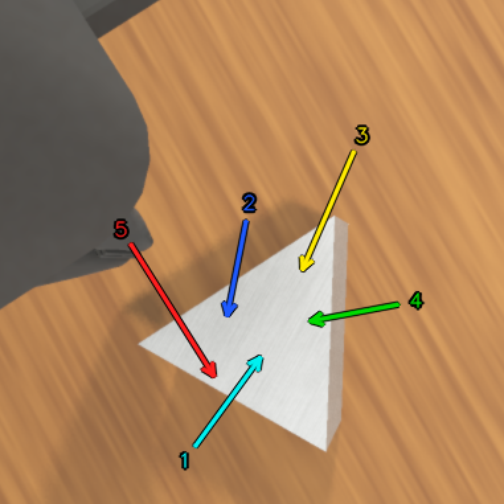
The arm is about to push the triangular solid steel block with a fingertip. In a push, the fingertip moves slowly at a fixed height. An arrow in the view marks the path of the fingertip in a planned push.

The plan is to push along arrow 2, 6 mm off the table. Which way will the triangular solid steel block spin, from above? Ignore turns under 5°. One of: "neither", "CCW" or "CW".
CCW
